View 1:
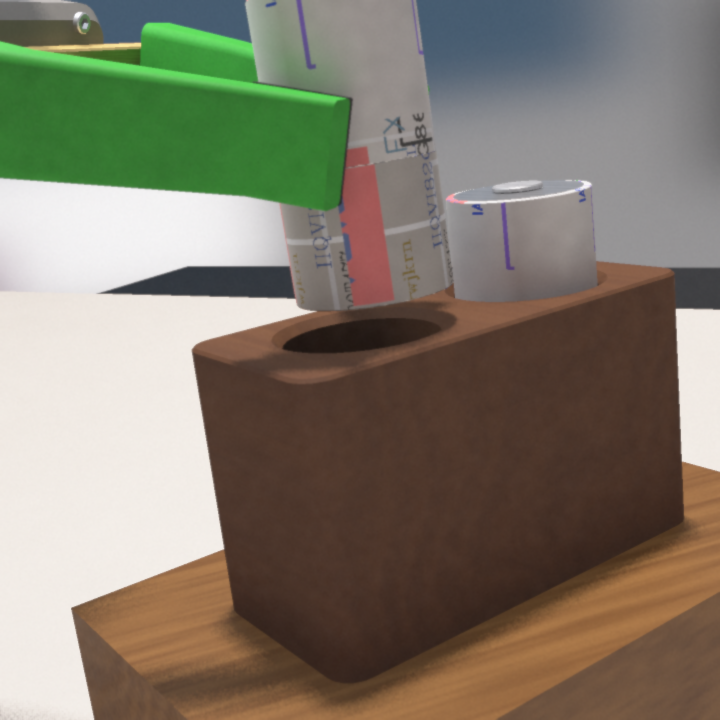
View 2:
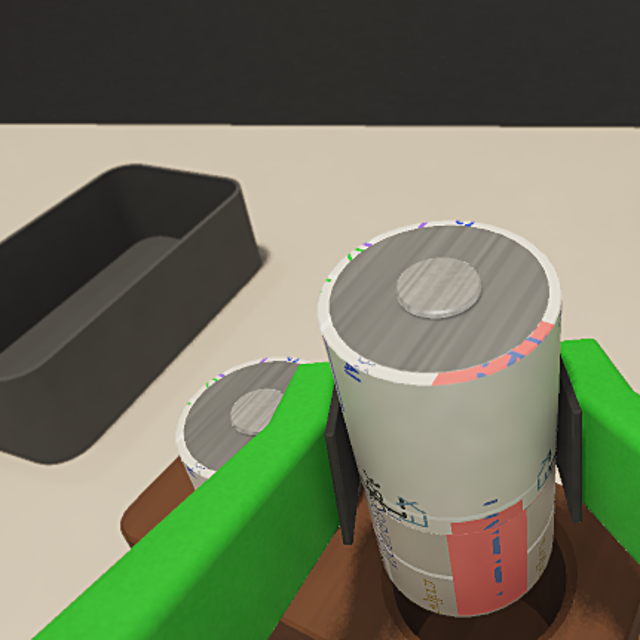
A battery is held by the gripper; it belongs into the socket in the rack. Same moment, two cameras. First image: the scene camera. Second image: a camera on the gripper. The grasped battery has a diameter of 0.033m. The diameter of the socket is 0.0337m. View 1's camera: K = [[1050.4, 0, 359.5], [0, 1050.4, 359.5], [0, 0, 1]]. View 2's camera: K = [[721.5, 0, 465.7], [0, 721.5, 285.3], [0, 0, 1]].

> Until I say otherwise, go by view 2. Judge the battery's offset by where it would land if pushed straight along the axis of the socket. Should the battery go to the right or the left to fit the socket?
It should go to the right.

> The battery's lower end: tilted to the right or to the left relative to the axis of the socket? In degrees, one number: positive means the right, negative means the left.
1

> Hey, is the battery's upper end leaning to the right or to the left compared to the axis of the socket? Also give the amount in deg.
left, 1°

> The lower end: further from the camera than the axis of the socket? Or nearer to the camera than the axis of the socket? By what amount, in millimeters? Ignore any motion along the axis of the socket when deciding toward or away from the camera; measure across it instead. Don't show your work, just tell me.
further, 3 mm

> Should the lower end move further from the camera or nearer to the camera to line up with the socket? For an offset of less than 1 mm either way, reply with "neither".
nearer

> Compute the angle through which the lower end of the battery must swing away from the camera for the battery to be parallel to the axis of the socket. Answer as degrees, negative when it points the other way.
-3

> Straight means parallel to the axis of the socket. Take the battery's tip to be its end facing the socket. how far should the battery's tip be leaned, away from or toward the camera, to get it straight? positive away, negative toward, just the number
-3°
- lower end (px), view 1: [375, 293]
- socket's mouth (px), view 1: [360, 328]
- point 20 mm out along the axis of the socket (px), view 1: [349, 234]
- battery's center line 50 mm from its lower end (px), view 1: [337, 46]
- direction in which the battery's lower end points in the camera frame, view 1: [0.15, 0.96, 0.22]
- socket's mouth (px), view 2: [478, 566]
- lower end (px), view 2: [466, 530]
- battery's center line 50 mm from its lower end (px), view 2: [445, 347]
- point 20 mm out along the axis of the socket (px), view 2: [474, 504]
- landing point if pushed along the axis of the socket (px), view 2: [467, 551]
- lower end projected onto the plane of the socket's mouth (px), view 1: [378, 326]
